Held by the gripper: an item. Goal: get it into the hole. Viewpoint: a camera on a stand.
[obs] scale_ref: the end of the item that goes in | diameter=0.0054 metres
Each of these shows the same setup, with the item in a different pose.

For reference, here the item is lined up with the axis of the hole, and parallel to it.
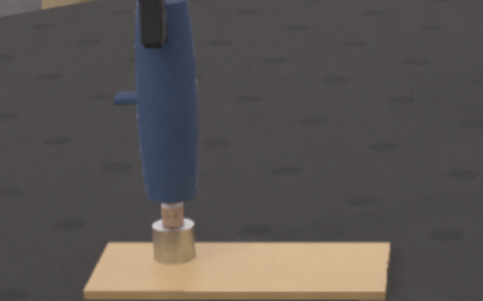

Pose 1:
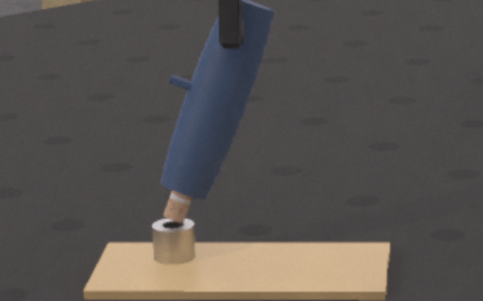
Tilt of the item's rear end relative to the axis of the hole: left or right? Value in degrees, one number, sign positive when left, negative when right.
-23

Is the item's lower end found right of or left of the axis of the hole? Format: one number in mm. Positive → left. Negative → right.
-0.1

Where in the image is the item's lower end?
[173, 218]

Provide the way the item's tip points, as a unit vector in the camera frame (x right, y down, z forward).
[-0.34, 0.94, 0.03]

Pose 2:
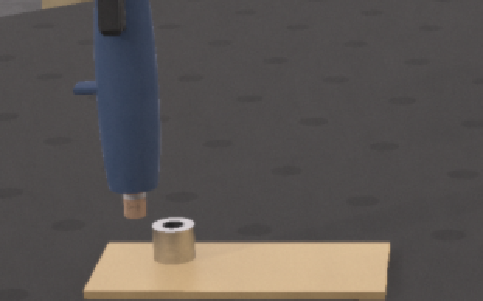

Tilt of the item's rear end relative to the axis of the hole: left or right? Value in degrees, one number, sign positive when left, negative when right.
1

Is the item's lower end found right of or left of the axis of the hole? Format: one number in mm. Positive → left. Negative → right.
9.2

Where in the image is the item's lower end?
[135, 215]

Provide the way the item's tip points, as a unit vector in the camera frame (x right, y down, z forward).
[0.05, 0.98, 0.19]

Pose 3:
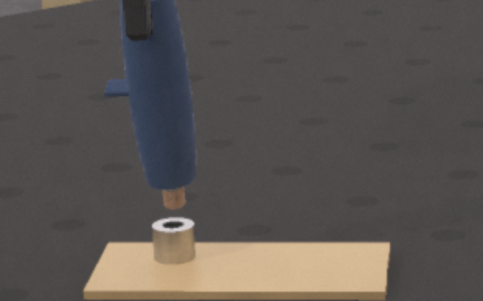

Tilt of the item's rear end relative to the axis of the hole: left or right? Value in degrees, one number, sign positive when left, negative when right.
4

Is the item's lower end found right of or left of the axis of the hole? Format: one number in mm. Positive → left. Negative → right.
-0.7

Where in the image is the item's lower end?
[174, 204]

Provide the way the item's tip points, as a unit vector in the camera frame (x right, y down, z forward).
[0.11, 0.92, 0.37]

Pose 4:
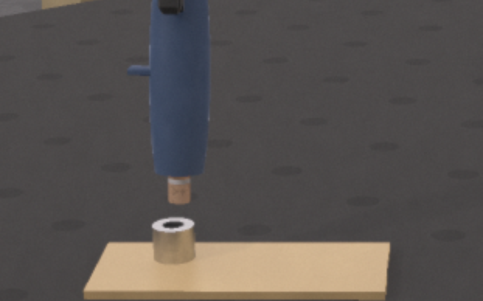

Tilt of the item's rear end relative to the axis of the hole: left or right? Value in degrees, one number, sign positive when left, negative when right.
-3

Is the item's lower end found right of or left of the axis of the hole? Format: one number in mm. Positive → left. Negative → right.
-1.9

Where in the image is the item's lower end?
[179, 201]

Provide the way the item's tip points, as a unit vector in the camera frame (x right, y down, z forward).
[-0.01, 1.00, 0.07]
